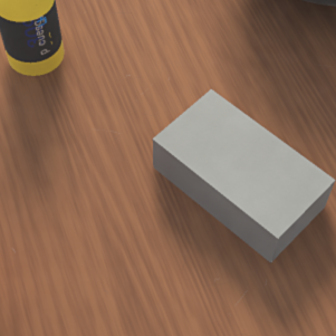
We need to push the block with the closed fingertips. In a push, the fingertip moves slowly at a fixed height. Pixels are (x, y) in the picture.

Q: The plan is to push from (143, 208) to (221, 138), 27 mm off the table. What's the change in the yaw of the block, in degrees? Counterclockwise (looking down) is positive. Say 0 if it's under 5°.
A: -38
